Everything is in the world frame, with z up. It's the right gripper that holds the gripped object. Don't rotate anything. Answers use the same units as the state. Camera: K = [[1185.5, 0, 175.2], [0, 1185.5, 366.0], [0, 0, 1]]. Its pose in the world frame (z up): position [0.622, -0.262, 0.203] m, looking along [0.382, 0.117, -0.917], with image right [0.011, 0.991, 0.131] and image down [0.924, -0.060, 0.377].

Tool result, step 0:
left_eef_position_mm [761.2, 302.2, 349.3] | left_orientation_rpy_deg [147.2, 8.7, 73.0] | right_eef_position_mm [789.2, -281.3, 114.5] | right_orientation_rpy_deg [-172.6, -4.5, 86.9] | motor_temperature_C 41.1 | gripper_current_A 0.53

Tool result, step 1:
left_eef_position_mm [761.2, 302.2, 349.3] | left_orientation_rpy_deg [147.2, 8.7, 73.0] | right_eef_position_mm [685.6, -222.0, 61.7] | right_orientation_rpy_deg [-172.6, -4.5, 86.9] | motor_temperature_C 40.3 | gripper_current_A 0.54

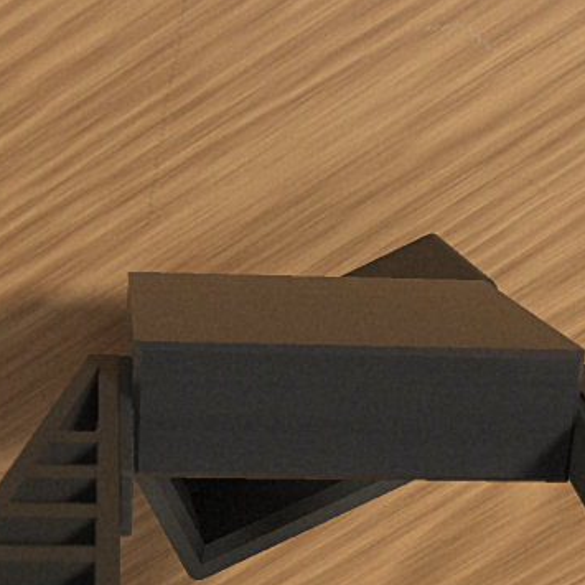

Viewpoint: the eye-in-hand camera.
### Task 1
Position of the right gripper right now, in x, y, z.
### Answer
[685.6, -222.0, 61.7]
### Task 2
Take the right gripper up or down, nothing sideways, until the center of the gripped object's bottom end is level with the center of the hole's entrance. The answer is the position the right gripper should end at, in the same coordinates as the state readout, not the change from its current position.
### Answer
[685.6, -222.0, 55.2]
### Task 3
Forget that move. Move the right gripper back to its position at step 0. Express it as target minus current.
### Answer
[103.6, -59.3, 52.8]
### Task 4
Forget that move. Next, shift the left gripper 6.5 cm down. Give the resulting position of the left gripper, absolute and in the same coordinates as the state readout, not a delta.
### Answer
[761.2, 302.2, 284.3]
